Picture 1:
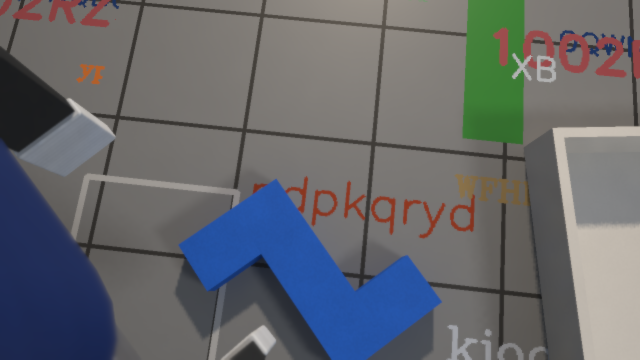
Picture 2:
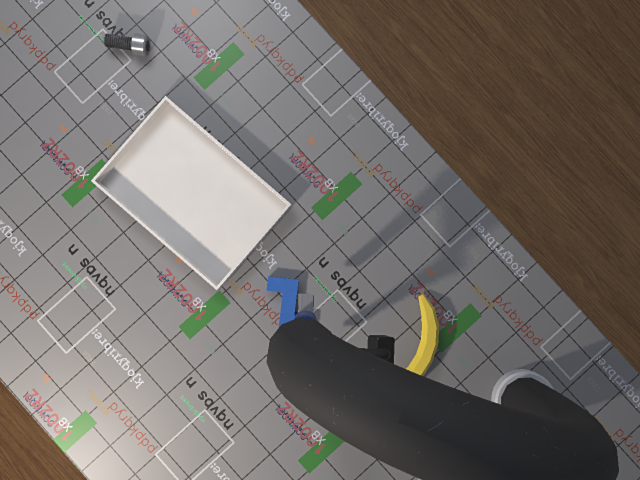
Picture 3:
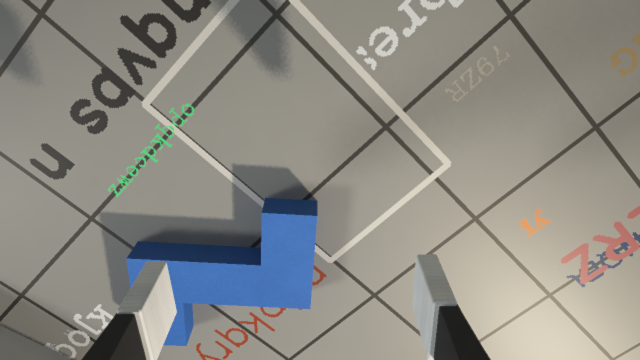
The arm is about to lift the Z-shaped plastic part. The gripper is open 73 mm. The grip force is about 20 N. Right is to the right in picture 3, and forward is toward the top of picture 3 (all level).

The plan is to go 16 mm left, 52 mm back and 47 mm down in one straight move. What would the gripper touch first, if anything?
The Z-shaped plastic part
